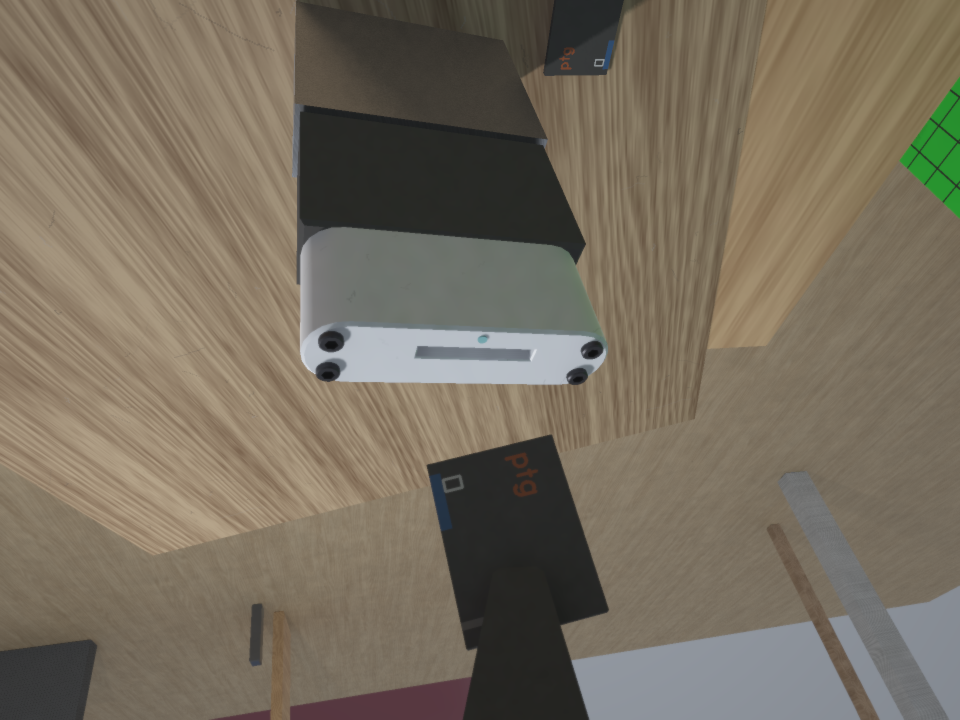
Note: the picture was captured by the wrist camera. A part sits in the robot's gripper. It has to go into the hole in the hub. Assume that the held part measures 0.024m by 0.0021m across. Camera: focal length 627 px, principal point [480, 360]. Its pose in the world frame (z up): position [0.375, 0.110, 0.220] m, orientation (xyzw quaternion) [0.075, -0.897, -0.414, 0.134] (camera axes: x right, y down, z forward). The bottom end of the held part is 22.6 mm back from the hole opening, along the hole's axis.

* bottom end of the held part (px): [489, 450]
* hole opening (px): [476, 354]
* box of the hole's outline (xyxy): [415, 347, 535, 360]
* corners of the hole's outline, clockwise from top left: [418, 347], [535, 350], [530, 360], [415, 357]
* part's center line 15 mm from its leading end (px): [510, 529]
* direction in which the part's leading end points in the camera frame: [-0.24, -0.85, 0.47]
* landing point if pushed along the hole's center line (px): [469, 358]

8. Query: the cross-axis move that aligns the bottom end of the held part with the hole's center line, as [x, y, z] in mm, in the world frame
[-1.2, -1.5, 0.0]

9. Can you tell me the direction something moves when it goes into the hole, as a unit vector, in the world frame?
[0.00, 0.00, -1.00]

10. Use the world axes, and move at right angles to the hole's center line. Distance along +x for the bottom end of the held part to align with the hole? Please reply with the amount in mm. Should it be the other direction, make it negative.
-1.2

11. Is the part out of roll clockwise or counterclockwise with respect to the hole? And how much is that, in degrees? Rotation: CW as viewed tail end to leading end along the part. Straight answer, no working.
18° counterclockwise

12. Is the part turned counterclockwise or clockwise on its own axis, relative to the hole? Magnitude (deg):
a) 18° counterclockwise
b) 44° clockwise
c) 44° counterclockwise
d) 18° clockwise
a

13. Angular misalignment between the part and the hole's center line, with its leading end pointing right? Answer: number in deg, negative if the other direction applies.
-3

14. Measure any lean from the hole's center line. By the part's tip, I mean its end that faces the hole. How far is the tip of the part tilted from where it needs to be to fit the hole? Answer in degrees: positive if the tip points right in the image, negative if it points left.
-3°

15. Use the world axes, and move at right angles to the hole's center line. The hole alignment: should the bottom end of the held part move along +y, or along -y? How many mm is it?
1.5 mm -y

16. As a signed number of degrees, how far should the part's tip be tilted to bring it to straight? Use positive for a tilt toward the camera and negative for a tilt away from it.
-10°
